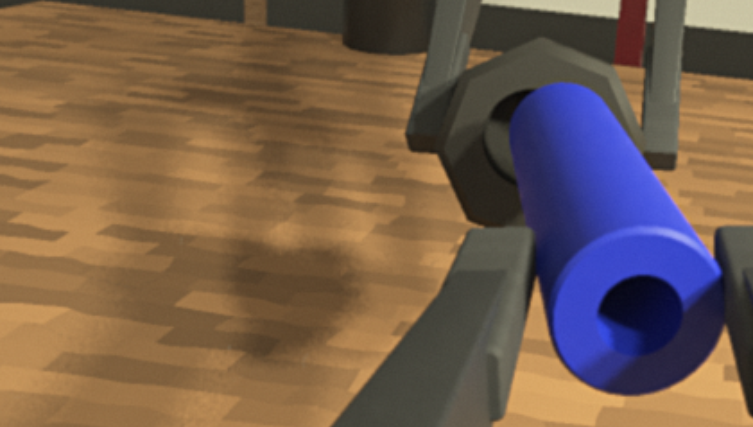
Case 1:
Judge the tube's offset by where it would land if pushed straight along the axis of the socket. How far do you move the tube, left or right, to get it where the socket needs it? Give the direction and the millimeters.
7 mm left
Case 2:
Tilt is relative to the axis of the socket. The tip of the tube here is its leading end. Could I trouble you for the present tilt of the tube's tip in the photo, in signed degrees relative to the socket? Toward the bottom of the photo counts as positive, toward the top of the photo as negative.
-8°
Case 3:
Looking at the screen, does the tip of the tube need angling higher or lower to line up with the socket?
Lower
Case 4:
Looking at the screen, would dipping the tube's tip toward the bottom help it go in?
Yes
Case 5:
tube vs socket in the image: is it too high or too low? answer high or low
high
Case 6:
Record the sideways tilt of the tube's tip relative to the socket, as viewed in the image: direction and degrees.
Left, 7°
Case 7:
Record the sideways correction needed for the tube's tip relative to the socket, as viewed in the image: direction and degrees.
Right, 7°
